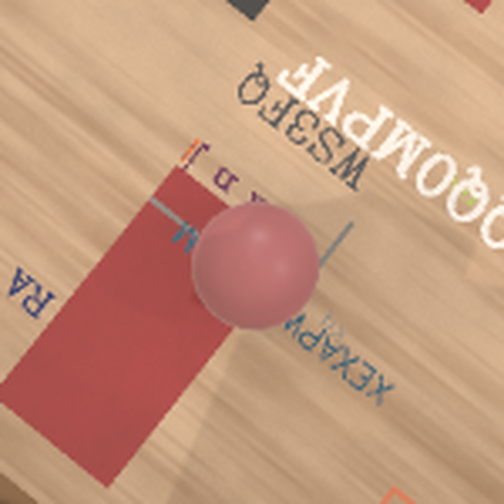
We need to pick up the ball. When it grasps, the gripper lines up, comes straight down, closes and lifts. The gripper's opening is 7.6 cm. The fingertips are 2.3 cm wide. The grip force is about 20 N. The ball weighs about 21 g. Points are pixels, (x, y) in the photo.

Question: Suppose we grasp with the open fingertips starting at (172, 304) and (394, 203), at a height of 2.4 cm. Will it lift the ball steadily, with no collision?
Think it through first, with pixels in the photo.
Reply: Way in: clear.
The fingers overlap it by 1.6 cm from their tips.
Width at the pads: 3.9 cm
Once gripped, the pads press on it about 10° from head-on.
Weight: about 21 g
Center of mass: (255, 265), 0.1 cm horizontally from the middle of where it's gripped
The pads can hold that.
Answer: Yes.
